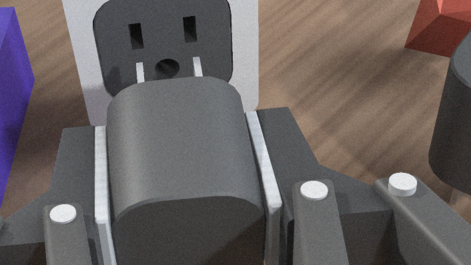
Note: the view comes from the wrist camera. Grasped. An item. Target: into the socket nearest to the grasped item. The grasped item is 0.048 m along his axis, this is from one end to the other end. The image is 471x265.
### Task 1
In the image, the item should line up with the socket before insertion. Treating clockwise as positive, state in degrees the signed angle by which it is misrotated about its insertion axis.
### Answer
+2°

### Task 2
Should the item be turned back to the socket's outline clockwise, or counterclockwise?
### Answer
counterclockwise

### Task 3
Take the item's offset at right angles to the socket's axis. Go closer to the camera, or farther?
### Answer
Closer.

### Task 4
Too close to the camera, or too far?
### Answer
Too far.
